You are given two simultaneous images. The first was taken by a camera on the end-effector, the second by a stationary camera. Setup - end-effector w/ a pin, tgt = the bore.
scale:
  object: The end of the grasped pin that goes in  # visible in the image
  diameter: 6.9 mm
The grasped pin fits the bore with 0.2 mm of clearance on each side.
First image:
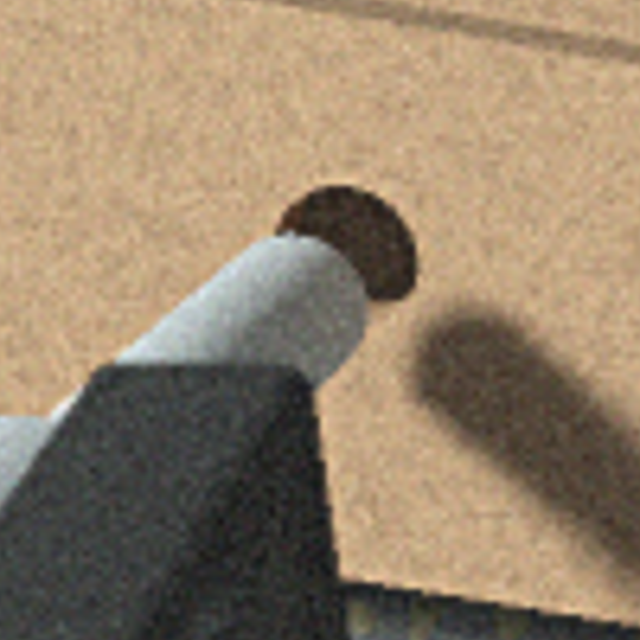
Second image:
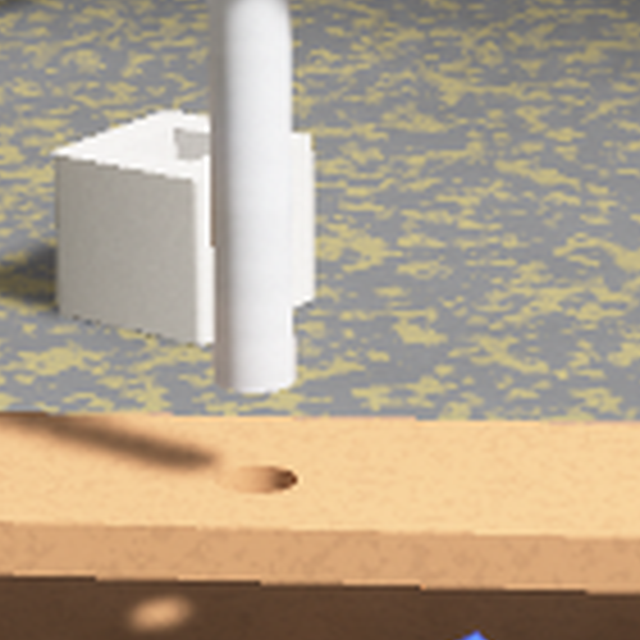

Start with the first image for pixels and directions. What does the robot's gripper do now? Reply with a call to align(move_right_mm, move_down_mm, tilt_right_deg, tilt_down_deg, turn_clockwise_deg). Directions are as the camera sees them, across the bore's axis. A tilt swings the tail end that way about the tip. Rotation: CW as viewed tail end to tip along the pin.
align(0.0, -0.2, 0, 0, 0)
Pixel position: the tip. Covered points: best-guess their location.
(295, 306)
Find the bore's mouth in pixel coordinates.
(345, 257)
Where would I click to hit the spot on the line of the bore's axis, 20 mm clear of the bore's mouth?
(229, 362)
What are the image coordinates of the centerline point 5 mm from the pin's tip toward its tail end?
(266, 333)
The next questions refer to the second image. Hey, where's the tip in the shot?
(254, 379)
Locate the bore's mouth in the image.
(256, 479)
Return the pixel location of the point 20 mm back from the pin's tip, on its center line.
(250, 158)
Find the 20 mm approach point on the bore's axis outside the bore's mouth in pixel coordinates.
(252, 261)
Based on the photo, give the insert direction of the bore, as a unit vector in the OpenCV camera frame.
[0.07, 0.94, 0.32]
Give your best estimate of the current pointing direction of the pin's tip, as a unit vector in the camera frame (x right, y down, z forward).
[0.07, 0.95, 0.32]
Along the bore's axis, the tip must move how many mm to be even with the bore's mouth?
9.2 mm
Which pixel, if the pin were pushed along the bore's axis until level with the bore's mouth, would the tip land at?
(255, 479)
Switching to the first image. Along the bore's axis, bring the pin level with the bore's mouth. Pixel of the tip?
(346, 260)
